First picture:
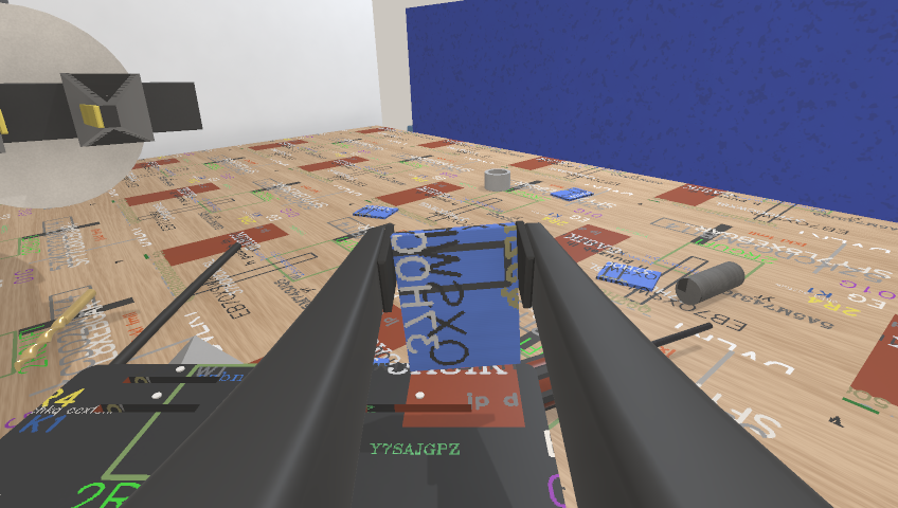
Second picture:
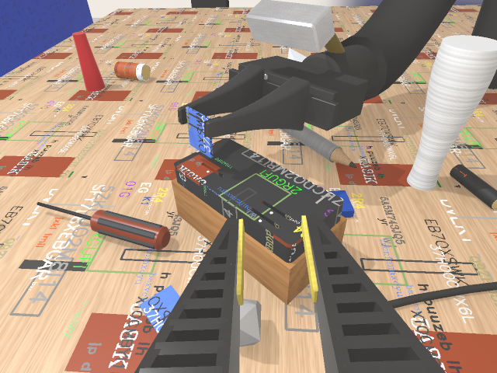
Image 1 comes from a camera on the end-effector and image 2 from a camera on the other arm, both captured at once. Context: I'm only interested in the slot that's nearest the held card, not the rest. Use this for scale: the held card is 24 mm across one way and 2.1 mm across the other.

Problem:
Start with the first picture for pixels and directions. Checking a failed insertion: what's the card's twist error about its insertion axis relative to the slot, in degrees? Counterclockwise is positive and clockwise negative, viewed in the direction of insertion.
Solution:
2°

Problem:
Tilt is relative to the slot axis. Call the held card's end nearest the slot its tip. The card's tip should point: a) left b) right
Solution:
a

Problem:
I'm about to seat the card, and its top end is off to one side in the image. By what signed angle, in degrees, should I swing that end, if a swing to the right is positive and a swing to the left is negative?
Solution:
3°

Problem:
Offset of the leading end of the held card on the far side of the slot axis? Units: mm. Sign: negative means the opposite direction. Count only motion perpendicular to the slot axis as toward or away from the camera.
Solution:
-0.6

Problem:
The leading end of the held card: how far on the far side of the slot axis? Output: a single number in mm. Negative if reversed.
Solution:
-0.6

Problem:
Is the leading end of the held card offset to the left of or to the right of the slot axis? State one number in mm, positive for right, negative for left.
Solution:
10.9

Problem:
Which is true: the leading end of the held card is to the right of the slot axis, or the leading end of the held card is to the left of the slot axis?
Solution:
right
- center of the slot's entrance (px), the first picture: [418, 408]
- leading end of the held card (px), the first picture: [465, 365]
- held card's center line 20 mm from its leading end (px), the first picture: [457, 284]
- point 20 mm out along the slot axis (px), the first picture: [413, 334]
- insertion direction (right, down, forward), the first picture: [0.03, 0.91, 0.41]
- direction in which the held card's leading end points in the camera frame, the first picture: [0.09, 0.91, 0.40]
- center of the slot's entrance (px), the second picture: [212, 169]
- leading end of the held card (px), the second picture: [201, 151]
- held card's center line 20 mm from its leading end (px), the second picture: [199, 127]
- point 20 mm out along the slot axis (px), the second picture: [209, 146]
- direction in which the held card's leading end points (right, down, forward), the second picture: [-0.02, 0.76, 0.65]
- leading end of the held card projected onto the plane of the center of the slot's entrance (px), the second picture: [202, 164]
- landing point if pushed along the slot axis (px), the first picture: [466, 407]
